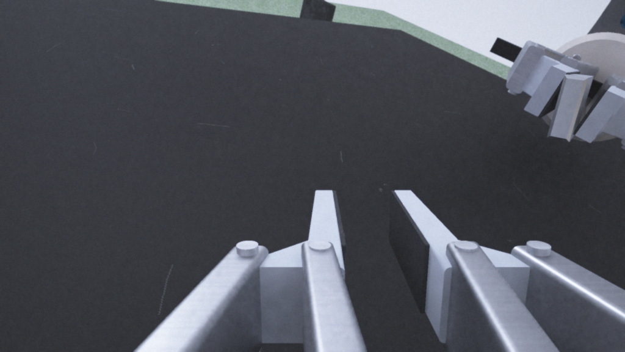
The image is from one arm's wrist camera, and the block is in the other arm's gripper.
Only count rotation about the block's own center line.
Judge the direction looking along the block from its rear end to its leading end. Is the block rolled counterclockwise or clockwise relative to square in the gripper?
Clockwise
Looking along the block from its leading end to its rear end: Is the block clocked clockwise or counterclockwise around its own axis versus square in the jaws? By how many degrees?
Counterclockwise, 17°
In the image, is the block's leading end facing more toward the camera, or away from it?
Toward
